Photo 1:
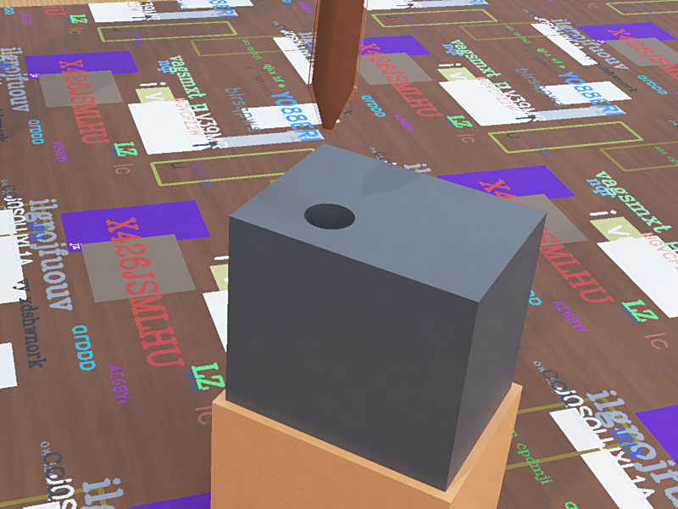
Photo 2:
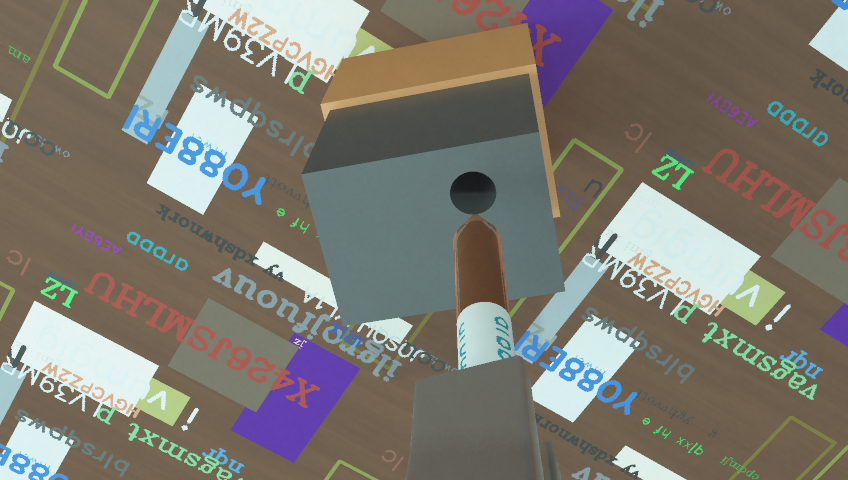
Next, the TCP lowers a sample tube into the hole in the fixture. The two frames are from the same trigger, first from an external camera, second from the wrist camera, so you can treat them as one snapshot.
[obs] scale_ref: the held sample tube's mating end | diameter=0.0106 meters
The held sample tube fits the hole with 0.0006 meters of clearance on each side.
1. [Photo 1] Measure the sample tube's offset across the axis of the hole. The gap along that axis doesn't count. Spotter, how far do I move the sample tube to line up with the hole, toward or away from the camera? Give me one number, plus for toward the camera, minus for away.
-1.6 mm
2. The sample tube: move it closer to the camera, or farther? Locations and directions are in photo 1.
Farther
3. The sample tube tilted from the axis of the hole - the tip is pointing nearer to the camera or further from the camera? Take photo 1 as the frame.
nearer
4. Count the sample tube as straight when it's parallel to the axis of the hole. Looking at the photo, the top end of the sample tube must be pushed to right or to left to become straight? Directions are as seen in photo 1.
left
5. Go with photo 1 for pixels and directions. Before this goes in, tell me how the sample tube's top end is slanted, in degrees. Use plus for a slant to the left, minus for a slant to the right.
-2.1°
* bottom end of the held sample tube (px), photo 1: (327, 131)
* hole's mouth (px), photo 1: (329, 216)
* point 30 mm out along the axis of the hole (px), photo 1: (339, 95)
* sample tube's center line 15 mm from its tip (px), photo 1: (335, 63)
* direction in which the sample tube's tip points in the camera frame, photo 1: [-0.11, 0.90, 0.43]
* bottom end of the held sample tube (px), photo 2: (475, 219)
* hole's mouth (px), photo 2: (473, 193)
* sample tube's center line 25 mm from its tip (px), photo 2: (480, 279)
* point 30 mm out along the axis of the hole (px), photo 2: (472, 243)
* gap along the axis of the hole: 22.0 mm
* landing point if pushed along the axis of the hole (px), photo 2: (475, 184)
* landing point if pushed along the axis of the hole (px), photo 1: (320, 219)
